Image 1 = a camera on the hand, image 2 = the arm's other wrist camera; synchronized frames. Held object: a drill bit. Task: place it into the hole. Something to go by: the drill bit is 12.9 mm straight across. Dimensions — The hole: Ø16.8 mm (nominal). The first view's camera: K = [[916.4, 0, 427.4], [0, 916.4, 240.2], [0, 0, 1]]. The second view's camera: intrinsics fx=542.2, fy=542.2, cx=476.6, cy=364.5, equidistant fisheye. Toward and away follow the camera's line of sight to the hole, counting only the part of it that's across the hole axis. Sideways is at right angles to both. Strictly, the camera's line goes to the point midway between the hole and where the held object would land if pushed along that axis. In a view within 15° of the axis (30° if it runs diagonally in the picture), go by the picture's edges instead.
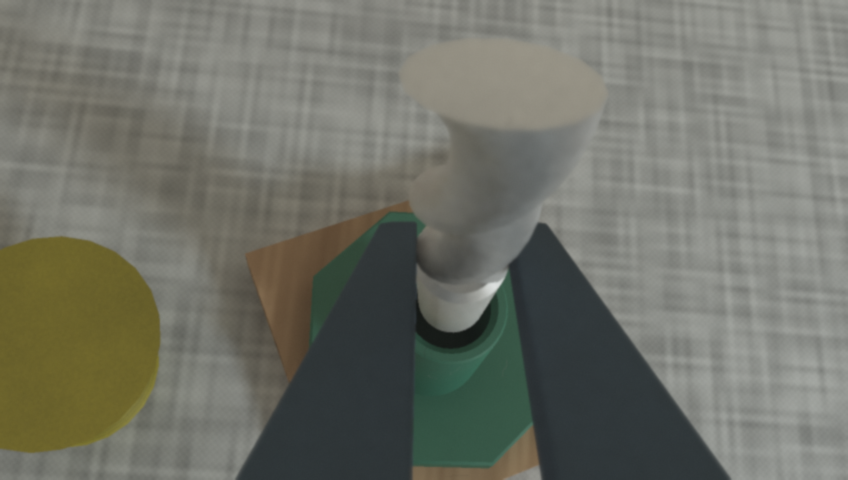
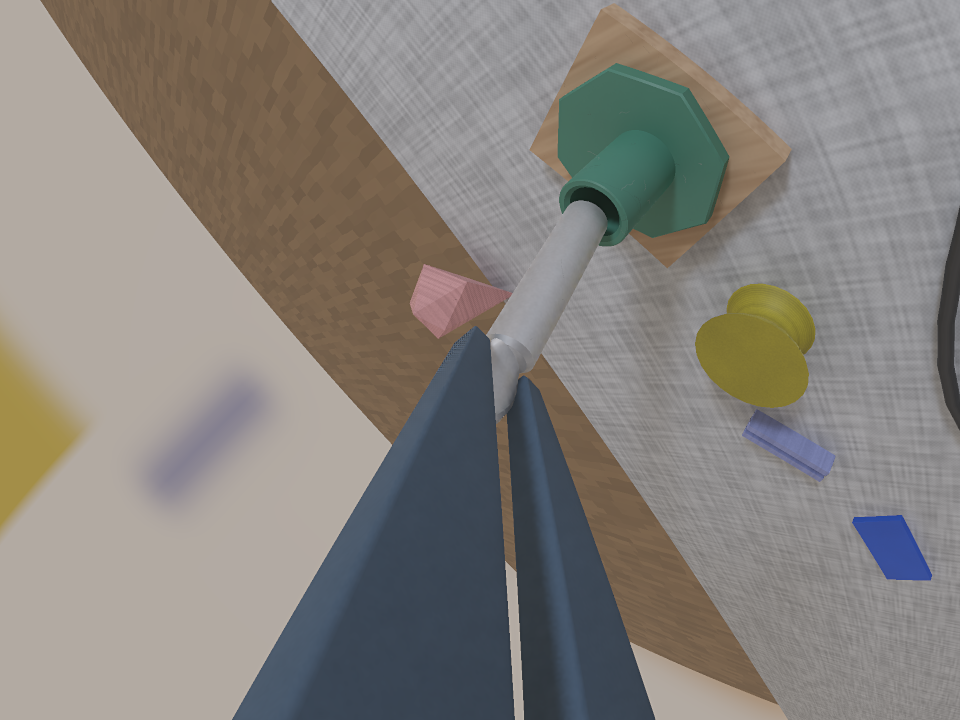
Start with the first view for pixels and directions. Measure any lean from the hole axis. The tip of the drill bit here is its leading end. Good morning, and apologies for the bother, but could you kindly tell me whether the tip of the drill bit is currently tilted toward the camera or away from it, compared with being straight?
Away

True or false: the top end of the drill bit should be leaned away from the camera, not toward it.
True

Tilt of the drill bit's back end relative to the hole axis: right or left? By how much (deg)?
1 deg left

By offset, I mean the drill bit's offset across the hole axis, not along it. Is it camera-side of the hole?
No.

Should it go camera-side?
Yes.

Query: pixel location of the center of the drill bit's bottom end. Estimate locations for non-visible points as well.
(451, 299)

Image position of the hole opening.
(449, 305)

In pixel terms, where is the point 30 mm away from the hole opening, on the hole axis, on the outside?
(474, 255)

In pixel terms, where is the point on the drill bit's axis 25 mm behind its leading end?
(455, 283)

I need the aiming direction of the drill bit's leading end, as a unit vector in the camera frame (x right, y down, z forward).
[0.00, 0.17, 0.99]

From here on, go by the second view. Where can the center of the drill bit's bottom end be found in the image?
(587, 216)

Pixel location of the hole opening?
(592, 214)

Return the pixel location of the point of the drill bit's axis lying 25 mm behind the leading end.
(556, 270)

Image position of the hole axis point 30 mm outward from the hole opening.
(532, 275)

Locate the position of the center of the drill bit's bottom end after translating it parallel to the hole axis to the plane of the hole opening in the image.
(589, 214)

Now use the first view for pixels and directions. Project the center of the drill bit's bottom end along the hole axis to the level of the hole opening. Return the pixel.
(450, 301)
